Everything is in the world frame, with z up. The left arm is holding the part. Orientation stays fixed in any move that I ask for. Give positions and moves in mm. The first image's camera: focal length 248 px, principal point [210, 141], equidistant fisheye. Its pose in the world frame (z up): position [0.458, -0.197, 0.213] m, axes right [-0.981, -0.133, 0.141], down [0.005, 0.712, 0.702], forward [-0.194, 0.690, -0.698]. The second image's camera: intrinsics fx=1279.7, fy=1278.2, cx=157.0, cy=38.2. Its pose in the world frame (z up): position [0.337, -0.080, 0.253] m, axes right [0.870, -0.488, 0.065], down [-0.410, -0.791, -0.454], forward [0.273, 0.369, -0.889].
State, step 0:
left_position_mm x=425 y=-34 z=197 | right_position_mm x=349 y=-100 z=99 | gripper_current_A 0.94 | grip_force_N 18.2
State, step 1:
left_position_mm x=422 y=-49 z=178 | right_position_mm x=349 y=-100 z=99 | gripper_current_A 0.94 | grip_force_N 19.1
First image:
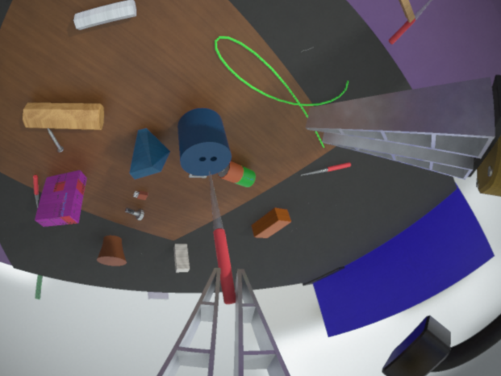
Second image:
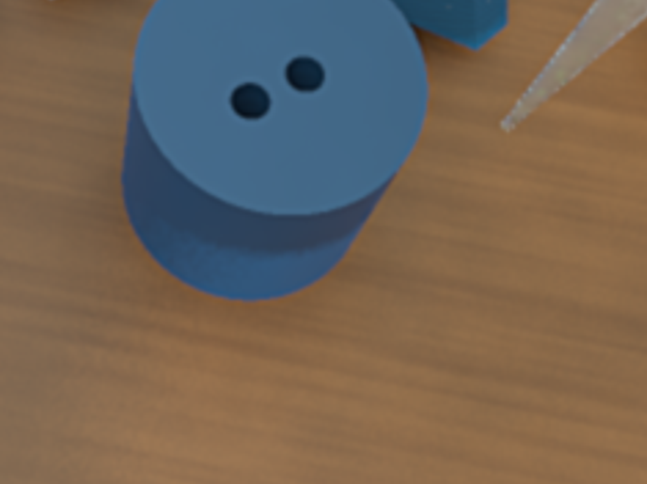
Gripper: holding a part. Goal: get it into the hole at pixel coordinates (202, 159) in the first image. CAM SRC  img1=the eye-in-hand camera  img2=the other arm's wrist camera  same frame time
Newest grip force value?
19.1 N
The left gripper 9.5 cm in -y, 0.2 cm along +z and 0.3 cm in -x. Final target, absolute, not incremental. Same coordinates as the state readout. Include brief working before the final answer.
Now at x=422 y=-49 z=178
Move by x=-3 y=-95 z=2
x: 422 - 3 = 419
y: -49 - 95 = -144
z: 178 + 2 = 180
=> x=419 y=-144 z=180
